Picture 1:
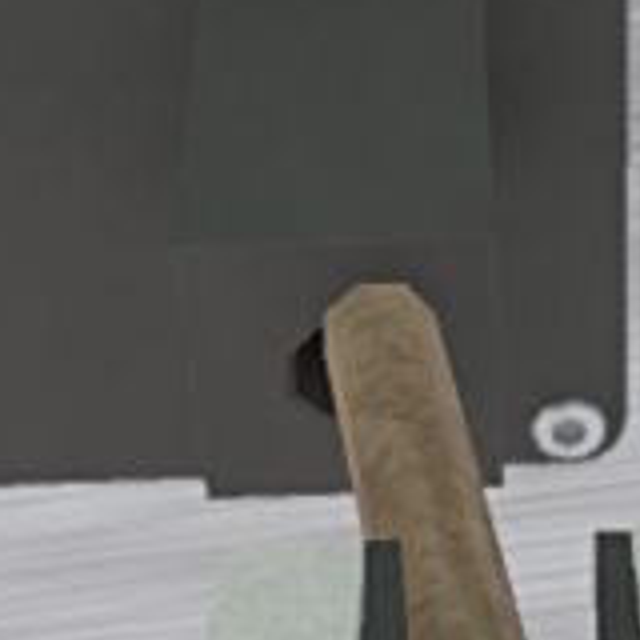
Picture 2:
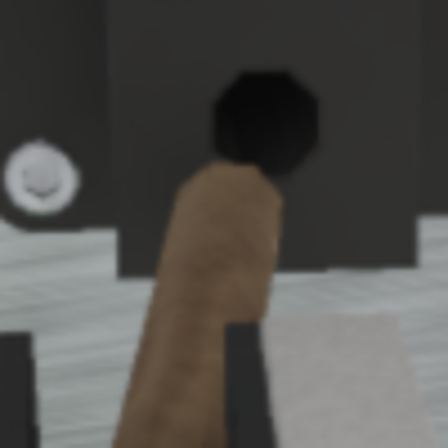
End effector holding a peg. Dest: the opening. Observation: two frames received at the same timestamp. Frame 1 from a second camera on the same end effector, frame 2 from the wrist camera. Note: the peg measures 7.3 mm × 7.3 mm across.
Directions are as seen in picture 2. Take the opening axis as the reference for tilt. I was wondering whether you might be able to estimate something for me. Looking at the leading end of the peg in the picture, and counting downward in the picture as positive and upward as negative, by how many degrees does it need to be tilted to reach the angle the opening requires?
+7°
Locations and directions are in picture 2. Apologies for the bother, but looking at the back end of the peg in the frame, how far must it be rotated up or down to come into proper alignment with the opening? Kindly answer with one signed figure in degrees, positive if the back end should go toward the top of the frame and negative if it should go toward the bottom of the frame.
+7°
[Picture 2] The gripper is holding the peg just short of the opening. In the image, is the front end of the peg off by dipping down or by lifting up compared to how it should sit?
up
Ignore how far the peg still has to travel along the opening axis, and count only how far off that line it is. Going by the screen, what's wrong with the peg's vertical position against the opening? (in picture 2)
It's low
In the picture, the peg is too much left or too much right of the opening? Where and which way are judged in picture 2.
Too much left
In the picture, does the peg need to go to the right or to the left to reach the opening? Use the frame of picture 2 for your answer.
It needs to go to the right.
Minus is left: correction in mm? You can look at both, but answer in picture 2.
2.6 mm
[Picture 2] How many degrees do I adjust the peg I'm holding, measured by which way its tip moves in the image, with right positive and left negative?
-7°
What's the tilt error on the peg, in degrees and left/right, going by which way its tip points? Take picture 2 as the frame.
7° right
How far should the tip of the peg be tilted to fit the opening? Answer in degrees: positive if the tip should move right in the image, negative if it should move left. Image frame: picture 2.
-7°
